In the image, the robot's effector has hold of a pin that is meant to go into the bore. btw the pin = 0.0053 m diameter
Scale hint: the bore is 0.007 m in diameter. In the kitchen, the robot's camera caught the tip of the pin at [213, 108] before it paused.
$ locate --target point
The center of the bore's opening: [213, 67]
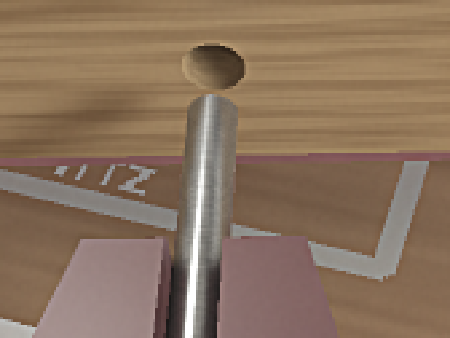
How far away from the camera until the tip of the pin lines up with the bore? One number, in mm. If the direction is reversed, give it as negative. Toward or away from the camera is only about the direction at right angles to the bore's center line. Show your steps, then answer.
Leading end at [213, 108], bore at [213, 67]
Gap along the axis ≈ 6.5 mm
Pushed straight in, it lands at [216, 65]
Its miss has a component of 2.1 px closer to the camera
Scale that way ≈ 6.51 px/mm
Offset = 2.1 / 6.51 = 0.3 mm
So: 0.3
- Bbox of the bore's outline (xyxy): [181, 44, 245, 89]
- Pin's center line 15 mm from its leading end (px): [204, 222]
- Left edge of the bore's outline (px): [181, 64]
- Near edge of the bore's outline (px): [215, 44]
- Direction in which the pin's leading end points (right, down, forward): [0.00, -0.79, 0.62]
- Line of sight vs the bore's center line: 45°
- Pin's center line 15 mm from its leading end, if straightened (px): [204, 222]
